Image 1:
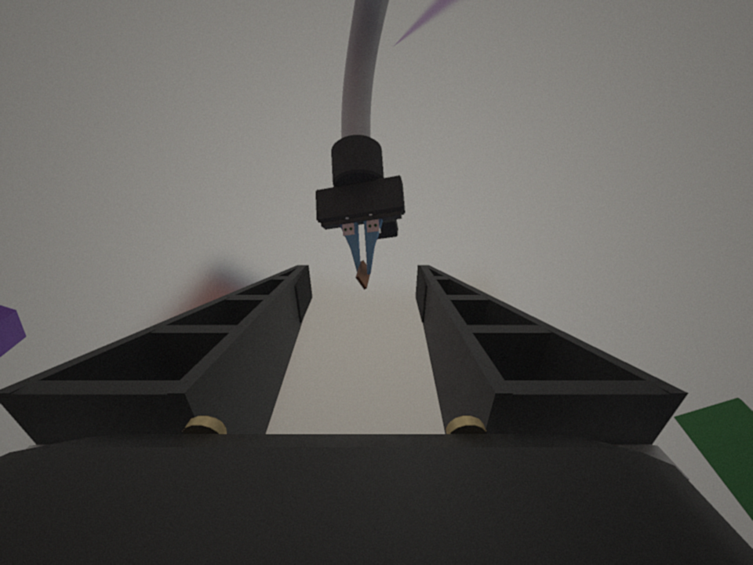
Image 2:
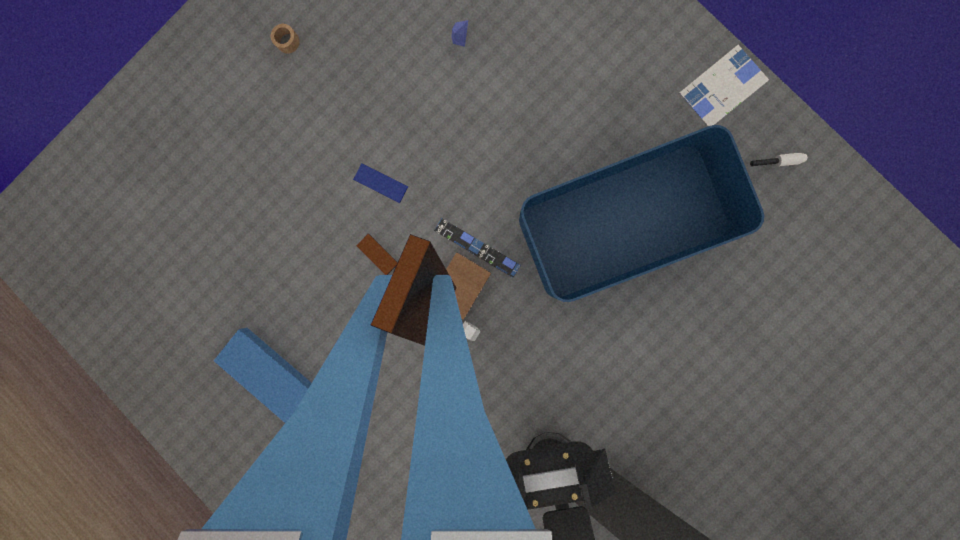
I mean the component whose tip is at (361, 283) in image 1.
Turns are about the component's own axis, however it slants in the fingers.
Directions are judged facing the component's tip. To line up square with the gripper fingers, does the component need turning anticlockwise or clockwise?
clockwise
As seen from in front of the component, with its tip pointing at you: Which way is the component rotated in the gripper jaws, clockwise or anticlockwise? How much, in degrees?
21° anticlockwise
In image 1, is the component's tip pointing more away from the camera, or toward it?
toward
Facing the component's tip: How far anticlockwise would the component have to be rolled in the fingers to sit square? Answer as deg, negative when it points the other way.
-21
